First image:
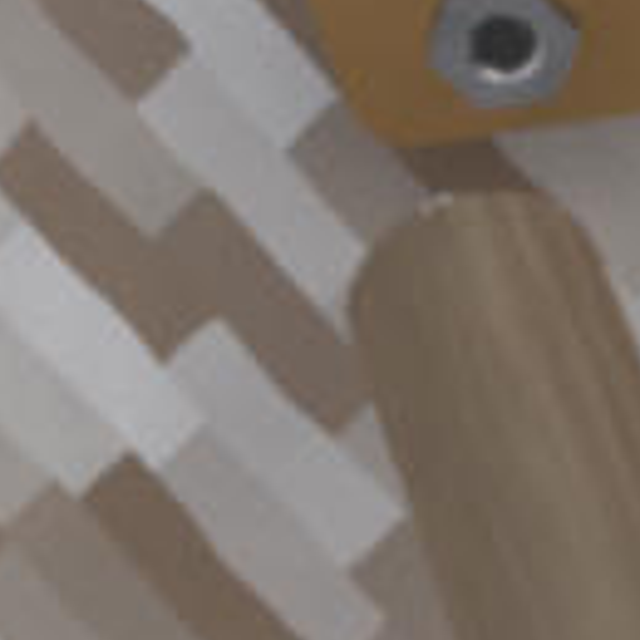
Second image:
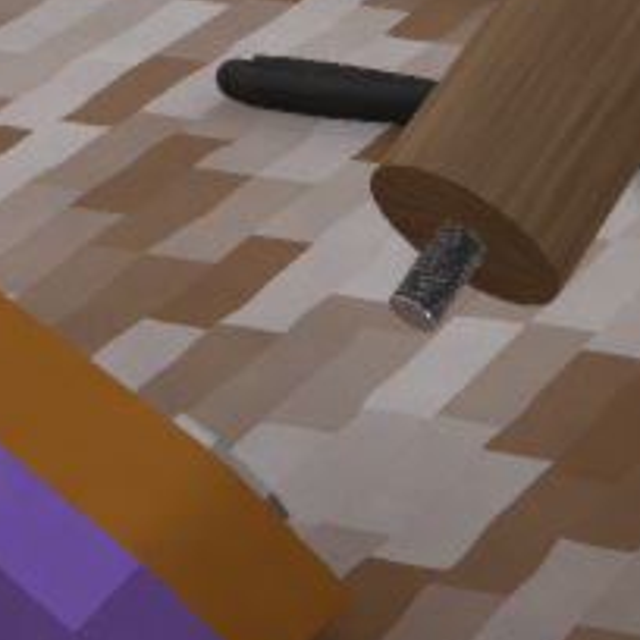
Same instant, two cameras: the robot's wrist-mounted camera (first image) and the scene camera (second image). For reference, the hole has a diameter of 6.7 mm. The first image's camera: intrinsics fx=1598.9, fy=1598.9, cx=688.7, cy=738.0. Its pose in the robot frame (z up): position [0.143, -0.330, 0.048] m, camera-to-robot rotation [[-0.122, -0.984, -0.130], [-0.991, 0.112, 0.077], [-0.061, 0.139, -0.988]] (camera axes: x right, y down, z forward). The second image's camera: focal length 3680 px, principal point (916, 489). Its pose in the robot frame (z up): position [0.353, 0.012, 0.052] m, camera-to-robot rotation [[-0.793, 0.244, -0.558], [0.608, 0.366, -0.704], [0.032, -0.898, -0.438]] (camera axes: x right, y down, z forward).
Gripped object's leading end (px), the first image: (445, 219)
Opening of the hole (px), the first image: (503, 48)
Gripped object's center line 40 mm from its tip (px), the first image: (571, 548)
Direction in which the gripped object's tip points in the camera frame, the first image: [-0.33, -0.82, 0.48]
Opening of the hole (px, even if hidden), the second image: (236, 463)
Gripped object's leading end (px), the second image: (411, 315)
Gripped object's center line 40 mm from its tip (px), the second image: (602, 32)
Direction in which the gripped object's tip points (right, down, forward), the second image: [-0.47, 0.79, -0.38]
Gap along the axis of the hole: 24 mm
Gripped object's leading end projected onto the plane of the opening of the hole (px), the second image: (255, 476)
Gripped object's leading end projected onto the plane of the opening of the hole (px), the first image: (447, 48)
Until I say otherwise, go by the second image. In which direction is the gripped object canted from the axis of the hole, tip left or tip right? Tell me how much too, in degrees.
Right, 9.1°
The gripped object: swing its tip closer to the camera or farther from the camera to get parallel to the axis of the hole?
Farther
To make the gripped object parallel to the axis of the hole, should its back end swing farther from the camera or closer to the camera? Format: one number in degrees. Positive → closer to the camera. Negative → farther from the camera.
12.7
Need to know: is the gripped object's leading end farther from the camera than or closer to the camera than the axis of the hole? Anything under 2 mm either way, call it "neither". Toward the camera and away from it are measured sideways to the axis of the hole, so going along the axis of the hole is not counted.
Closer
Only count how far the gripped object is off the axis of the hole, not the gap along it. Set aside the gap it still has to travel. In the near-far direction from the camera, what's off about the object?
It's too near the camera.
